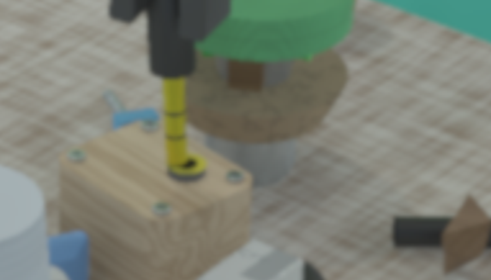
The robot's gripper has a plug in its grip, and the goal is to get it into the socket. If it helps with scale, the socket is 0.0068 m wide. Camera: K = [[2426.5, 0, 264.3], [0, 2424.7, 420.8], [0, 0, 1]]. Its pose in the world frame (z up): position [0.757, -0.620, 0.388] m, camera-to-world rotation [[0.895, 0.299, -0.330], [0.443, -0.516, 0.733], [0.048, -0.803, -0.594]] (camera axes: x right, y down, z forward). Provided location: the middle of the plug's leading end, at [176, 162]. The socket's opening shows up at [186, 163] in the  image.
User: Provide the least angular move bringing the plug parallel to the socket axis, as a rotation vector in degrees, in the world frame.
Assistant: [-2, 3, 0]
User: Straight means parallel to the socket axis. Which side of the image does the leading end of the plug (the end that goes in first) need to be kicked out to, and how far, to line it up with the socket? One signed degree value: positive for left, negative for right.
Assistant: 4°
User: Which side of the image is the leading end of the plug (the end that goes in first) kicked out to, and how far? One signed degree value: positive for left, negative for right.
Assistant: -4°
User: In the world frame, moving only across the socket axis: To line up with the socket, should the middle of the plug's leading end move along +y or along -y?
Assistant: +y
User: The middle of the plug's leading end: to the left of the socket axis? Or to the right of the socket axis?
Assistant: Left
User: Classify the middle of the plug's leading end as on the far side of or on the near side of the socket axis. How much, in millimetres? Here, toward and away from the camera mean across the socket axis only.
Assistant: Near side, 0.7 mm
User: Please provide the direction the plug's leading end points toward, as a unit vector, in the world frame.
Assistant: [0.06, 0.03, -1.00]
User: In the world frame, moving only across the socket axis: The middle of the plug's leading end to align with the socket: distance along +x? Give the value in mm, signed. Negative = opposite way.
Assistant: 2.0
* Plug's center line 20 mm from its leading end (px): [174, 99]
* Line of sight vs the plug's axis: 59 degrees
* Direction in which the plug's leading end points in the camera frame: [0.02, 0.80, 0.60]
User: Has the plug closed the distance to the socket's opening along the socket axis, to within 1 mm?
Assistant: Yes
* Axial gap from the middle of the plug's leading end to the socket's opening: 0.7 mm
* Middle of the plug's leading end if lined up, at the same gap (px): [186, 161]
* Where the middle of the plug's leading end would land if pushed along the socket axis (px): [176, 164]
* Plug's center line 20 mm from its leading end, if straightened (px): [178, 99]
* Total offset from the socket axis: 2.7 mm
